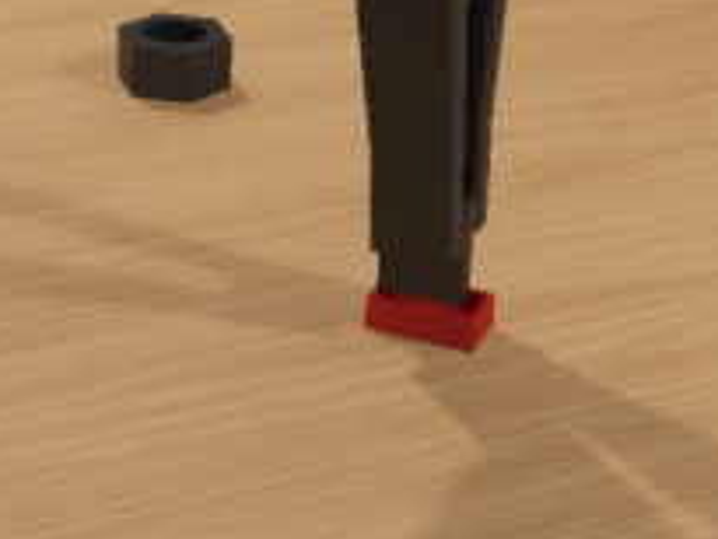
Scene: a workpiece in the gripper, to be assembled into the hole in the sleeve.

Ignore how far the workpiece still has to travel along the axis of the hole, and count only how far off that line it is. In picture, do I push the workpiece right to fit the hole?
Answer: Yes

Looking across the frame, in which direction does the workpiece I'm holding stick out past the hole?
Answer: To the left.
